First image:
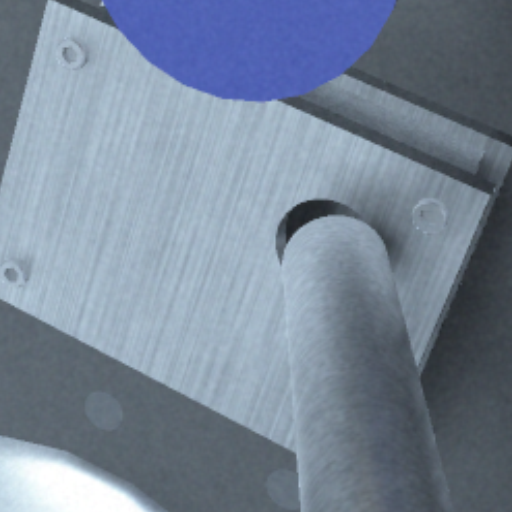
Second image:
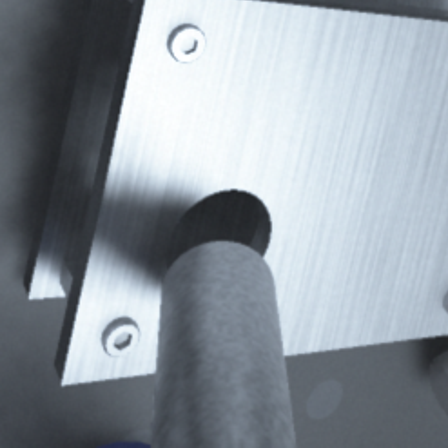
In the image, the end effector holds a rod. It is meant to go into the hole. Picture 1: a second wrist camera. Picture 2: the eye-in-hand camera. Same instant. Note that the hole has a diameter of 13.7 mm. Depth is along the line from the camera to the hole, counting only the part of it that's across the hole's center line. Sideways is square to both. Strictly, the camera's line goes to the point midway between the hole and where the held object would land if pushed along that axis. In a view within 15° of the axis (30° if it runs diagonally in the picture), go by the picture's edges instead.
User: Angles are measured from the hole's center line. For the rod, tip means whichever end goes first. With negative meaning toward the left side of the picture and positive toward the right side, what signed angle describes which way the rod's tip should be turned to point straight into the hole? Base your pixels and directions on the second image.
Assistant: -19°
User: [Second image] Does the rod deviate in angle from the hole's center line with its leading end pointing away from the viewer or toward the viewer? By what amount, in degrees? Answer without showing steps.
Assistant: 11° away
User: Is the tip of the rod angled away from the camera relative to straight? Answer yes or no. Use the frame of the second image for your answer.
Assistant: yes
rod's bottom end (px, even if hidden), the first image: [334, 259]
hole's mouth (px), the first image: [326, 250]
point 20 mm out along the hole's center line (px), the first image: [270, 319]
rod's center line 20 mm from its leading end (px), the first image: [348, 342]
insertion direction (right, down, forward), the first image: [0.37, -0.26, 0.89]
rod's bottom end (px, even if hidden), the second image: [218, 285]
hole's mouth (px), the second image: [220, 243]
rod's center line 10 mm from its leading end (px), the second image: [220, 346]
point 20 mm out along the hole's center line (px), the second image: [300, 343]
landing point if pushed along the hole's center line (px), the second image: [200, 261]
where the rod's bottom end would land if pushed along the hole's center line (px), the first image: [347, 242]
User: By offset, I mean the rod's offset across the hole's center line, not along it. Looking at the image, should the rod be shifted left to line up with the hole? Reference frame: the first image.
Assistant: Yes
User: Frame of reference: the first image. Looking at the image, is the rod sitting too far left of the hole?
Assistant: No
